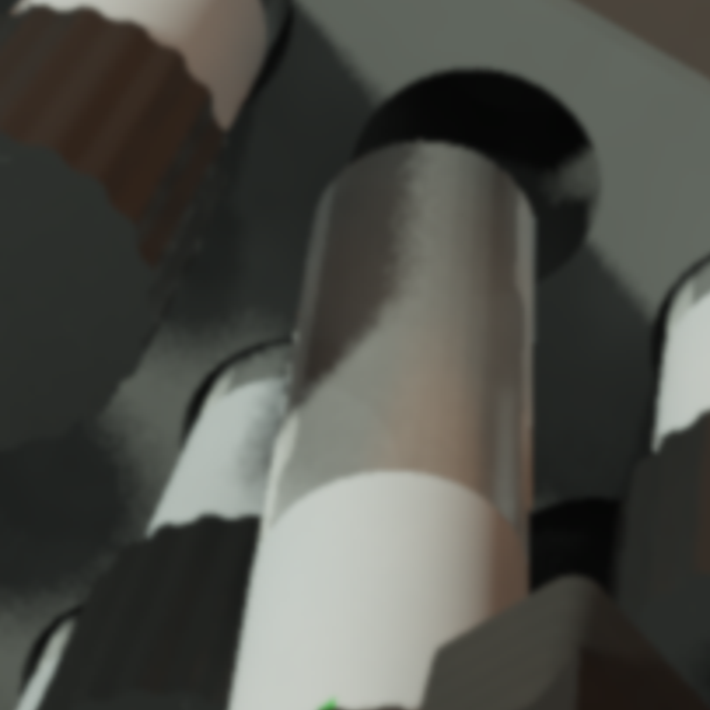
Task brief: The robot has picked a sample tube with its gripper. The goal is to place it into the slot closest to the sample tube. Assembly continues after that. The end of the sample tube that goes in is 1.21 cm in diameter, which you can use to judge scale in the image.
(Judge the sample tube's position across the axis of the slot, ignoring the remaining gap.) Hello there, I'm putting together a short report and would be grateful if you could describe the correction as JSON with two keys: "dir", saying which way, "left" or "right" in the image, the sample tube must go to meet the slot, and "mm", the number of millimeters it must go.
{"dir": "right", "mm": 2.0}
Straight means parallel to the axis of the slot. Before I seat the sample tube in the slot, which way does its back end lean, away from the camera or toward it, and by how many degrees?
Away from the camera, by 5 degrees.
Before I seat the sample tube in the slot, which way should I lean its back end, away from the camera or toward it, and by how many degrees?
Toward the camera, by 5 degrees.
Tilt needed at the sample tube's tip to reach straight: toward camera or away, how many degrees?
Away, 5°
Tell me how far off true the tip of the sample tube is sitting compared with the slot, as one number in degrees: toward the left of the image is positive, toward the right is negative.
7°
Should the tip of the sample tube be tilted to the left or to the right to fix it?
The tip should be tilted to the right.
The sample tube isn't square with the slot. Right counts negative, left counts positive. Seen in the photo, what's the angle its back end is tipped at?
-7°
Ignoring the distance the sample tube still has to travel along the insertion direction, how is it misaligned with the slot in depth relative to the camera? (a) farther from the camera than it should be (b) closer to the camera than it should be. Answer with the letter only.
a
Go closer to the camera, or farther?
Closer.
